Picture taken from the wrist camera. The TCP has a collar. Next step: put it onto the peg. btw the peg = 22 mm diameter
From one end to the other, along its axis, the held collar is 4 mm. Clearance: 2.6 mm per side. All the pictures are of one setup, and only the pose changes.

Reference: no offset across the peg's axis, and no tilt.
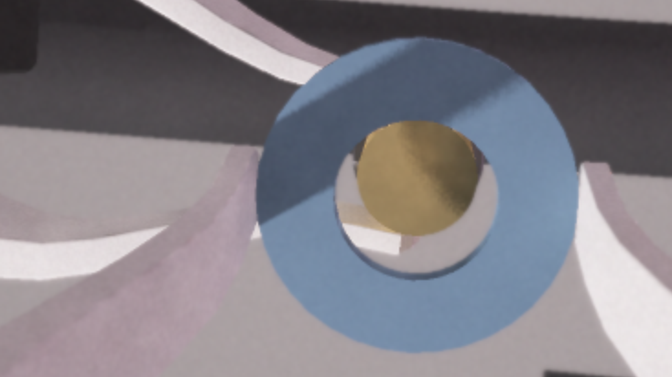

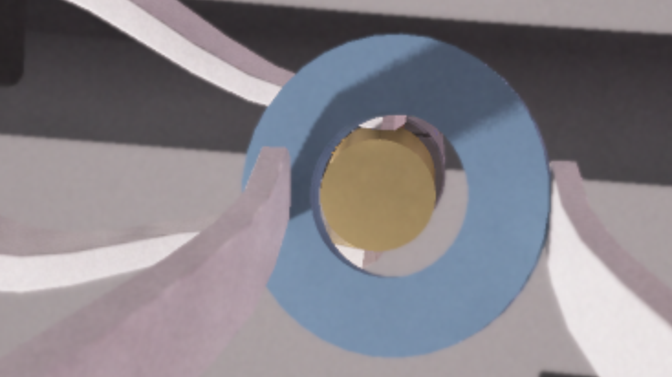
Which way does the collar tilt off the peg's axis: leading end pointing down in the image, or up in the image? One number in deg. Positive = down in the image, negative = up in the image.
+16

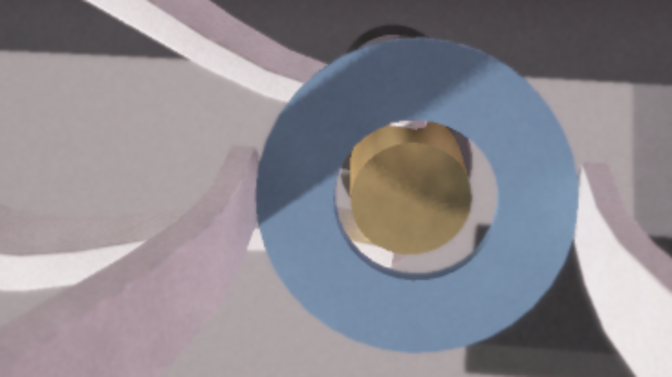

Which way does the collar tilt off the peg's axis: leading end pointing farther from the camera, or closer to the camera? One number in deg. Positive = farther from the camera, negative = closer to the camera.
+10

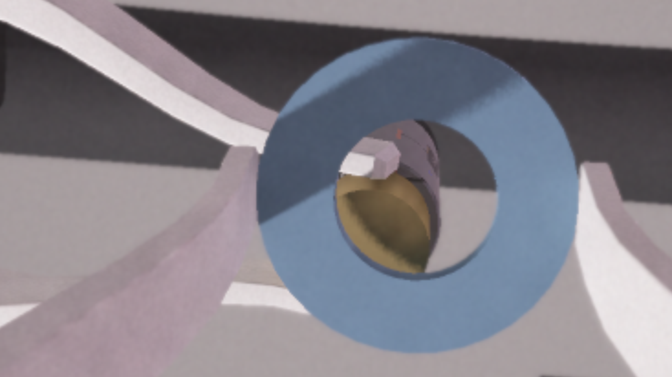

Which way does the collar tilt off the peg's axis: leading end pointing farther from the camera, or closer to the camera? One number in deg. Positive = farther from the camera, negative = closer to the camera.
+1

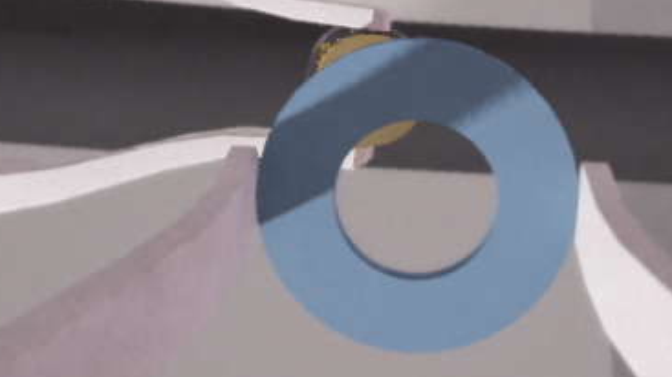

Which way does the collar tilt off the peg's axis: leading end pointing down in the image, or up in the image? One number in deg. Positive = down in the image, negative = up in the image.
-4

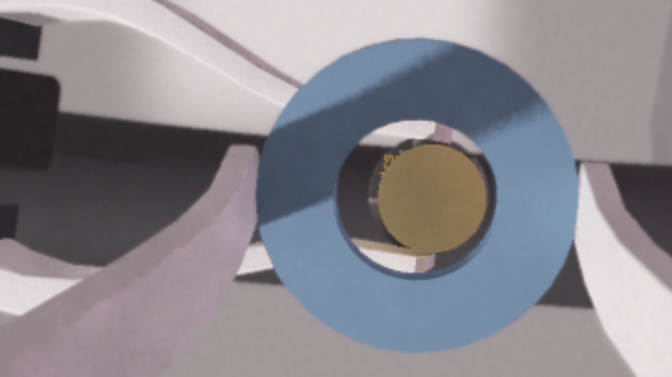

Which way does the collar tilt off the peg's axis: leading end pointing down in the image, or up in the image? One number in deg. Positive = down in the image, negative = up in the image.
-12

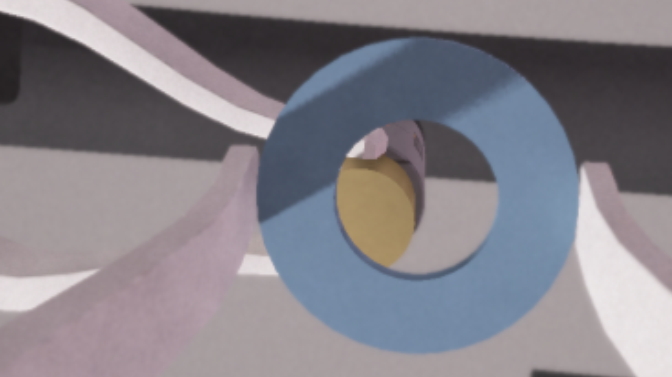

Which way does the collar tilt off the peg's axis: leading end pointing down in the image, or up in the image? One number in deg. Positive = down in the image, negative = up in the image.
+1

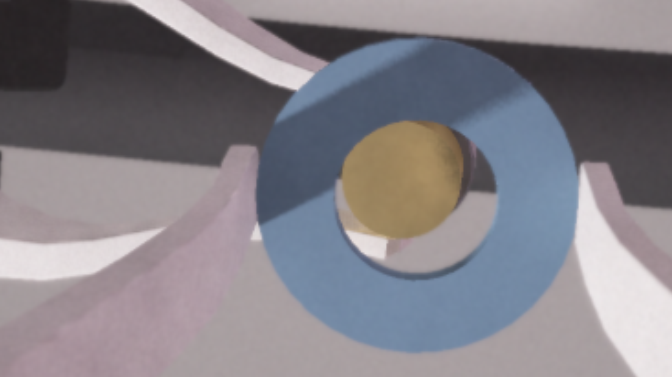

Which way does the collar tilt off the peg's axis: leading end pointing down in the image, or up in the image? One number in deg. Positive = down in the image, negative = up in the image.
-3
